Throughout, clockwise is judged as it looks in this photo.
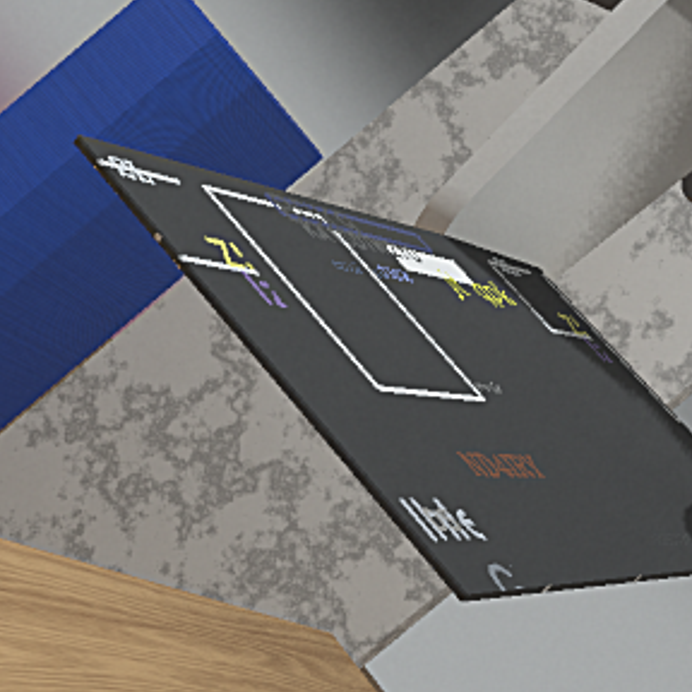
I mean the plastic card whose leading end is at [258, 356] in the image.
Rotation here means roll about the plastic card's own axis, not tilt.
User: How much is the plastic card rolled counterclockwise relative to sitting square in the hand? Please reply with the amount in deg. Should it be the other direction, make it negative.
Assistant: -17.4
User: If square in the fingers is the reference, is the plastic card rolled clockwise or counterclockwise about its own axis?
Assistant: Clockwise
